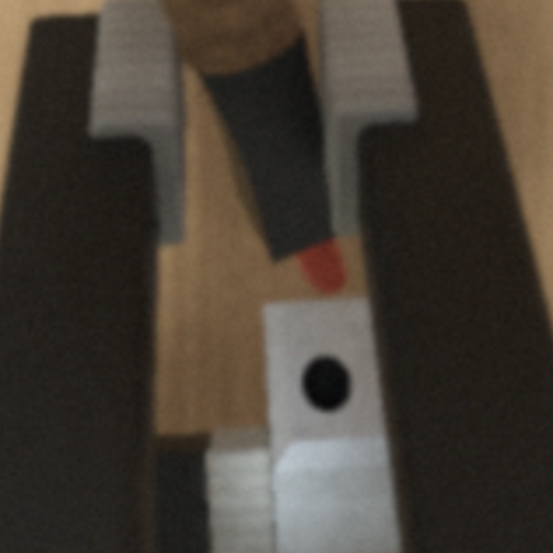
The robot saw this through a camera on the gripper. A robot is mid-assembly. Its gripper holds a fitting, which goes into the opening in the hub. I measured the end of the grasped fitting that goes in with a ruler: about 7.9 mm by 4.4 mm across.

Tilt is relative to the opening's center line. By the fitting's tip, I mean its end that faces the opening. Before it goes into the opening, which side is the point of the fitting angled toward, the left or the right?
It's angled toward the right.
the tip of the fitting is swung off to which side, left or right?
right
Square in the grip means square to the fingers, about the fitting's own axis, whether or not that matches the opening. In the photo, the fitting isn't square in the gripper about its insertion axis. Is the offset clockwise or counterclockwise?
Counterclockwise
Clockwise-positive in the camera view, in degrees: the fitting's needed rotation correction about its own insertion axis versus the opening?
15°
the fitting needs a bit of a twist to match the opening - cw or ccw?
cw
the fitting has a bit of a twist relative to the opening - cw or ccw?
ccw
